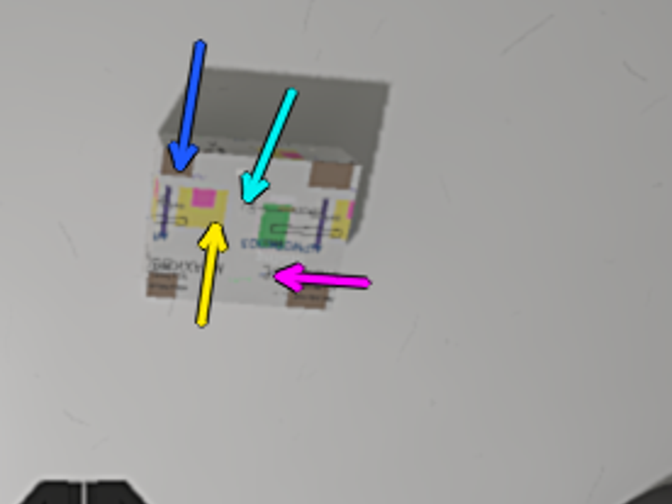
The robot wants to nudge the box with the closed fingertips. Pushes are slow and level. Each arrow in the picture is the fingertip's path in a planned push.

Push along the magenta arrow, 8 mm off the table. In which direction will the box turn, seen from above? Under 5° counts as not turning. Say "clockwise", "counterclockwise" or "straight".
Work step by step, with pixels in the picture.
The push goes from (365, 282) to (279, 276).
In the picture, it goes mostly left.
The center of mass is at (244, 221). Projected to the push's height, it's at (242, 217).
The push's line passes below the center of mass.
Pushing left, below the center of mass, turns it clockwise.
Answer: clockwise
